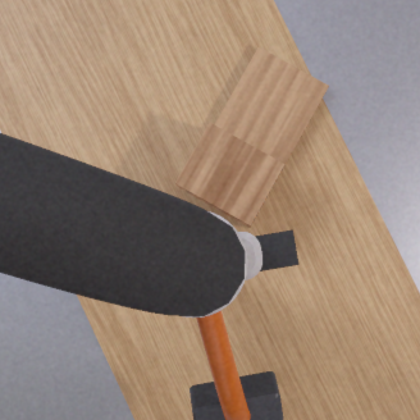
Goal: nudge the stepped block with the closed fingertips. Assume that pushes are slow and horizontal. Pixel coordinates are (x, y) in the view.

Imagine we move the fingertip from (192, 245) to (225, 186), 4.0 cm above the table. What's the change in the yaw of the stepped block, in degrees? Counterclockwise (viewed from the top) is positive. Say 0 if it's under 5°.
0

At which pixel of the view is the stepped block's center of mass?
(239, 161)
